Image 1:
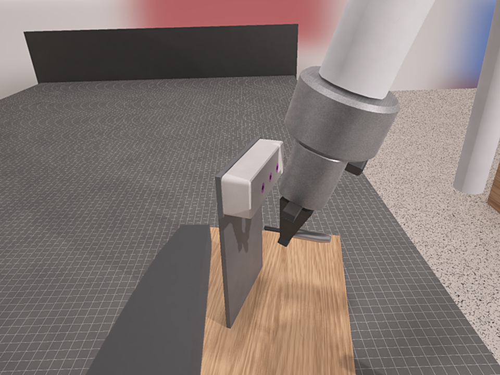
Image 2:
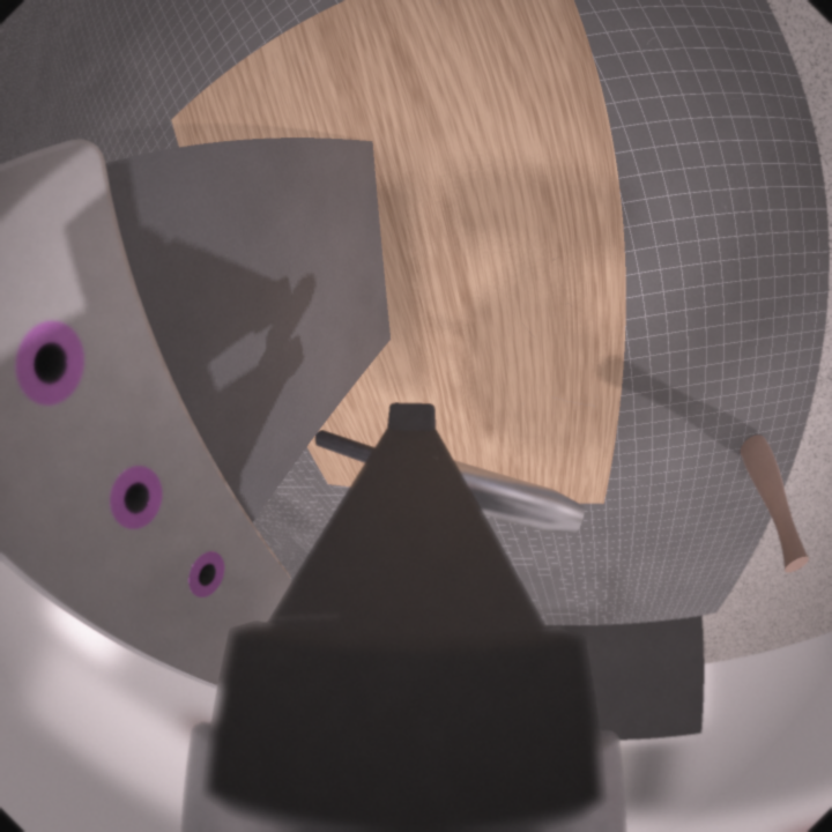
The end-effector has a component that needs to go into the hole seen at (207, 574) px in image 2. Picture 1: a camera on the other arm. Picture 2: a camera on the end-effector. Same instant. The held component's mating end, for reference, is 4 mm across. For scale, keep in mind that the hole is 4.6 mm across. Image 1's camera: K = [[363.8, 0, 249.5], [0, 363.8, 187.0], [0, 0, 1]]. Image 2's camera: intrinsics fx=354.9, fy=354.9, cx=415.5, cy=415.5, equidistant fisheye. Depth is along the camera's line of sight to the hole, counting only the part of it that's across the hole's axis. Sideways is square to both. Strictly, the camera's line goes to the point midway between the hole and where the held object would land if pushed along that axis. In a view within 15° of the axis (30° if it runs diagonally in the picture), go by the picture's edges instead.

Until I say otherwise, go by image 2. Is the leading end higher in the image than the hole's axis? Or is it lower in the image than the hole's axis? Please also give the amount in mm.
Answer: 34.1 mm higher
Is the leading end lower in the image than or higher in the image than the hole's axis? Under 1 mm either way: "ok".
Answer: Higher
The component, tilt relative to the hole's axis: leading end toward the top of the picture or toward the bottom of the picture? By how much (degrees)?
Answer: 6° up
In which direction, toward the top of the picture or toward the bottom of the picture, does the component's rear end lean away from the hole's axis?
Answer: Down
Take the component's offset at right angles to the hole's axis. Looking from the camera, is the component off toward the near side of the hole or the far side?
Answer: Far side
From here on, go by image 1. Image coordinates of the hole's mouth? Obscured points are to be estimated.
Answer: (262, 187)
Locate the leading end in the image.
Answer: (264, 227)
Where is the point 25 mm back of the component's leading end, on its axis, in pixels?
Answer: (291, 232)
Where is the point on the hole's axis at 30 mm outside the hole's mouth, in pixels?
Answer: (297, 192)
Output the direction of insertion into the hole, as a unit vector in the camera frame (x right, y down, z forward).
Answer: [-0.94, -0.14, 0.32]
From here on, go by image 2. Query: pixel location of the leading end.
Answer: (318, 437)
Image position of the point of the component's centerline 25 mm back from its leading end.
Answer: (419, 471)
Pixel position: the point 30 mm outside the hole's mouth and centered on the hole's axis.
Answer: (359, 647)
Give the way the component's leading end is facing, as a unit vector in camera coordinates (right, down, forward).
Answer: [-0.93, -0.26, 0.27]
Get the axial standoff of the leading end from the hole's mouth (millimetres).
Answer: 1.8
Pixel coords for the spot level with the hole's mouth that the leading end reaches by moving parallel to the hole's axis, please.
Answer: (311, 435)
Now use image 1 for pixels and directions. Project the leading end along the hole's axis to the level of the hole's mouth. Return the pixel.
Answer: (262, 227)
